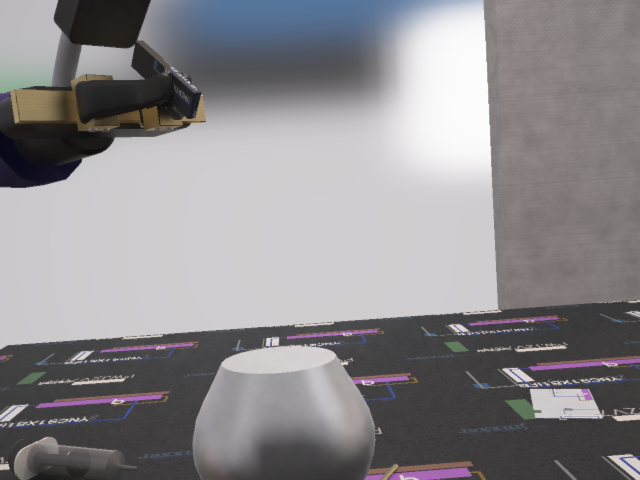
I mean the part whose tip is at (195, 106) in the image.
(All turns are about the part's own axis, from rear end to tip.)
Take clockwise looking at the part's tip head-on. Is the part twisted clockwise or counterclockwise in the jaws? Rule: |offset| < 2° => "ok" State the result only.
counterclockwise
